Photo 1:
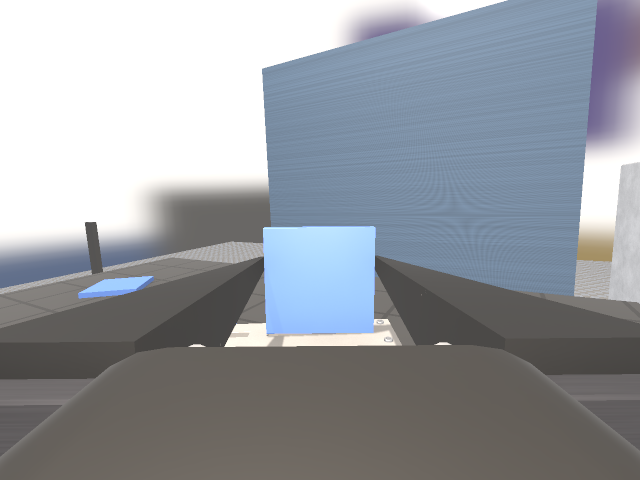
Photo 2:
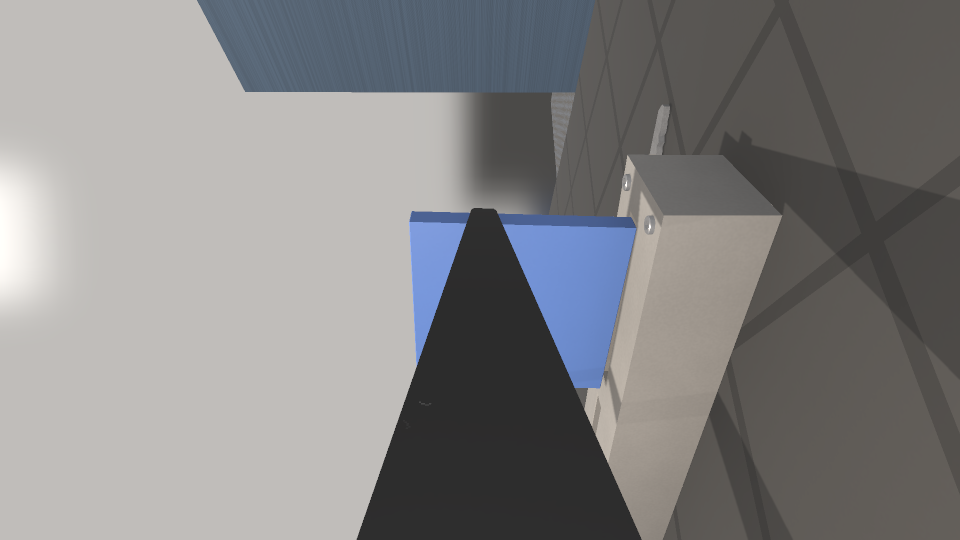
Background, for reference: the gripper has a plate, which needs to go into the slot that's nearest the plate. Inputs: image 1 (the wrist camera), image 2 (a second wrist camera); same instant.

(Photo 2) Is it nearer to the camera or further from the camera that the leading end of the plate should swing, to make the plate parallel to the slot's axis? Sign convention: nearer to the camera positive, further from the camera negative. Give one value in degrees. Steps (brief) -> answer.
If it were straight, the plate would be seen about 76° from end-on
It's seen about 75° from end-on
Its back end leans 76 - 75 = 1° nearer to the camera, so its leading end points further from the camera
Final answer: 1
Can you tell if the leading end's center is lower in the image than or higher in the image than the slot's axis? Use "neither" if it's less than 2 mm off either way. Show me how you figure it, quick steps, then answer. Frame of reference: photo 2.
Leading end at [614, 310], slot at [616, 306]
Gap along the axis ≈ 1.0 mm
Pushed straight in, it lands at [618, 310]
Its miss has a component of 3.9 px toward the bottom of the picture
Scale that way ≈ 3.52 px/mm
Offset = 3.9 / 3.52 = 1.1 mm
Final answer: neither
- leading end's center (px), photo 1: [319, 331]
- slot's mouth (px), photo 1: [320, 331]
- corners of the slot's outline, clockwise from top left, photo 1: [268, 331], [371, 327], [373, 332], [266, 335]
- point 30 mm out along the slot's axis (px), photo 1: [317, 278]
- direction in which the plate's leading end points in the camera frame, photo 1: [0.01, 0.99, 0.14]
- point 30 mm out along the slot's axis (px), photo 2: [511, 306]
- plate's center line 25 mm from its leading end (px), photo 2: [526, 308]
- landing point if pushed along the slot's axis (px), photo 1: [320, 333]
